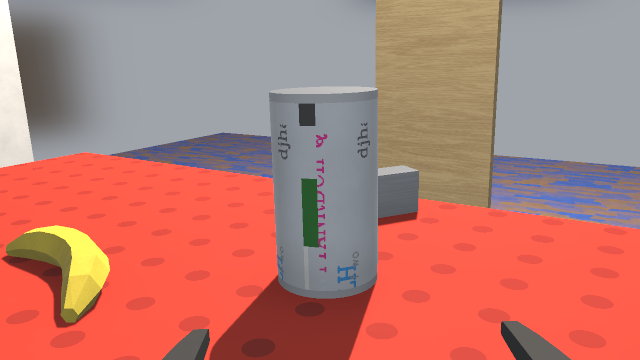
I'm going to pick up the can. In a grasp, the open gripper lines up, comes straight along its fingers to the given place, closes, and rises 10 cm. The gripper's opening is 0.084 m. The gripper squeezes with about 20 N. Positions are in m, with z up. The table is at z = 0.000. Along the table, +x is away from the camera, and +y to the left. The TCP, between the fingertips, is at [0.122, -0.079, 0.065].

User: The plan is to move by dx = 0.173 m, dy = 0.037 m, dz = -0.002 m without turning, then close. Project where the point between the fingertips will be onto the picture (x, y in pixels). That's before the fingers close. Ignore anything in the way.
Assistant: [277, 187]

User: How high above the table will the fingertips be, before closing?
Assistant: 0.063 m

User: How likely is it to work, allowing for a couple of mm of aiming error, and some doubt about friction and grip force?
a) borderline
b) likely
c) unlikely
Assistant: c
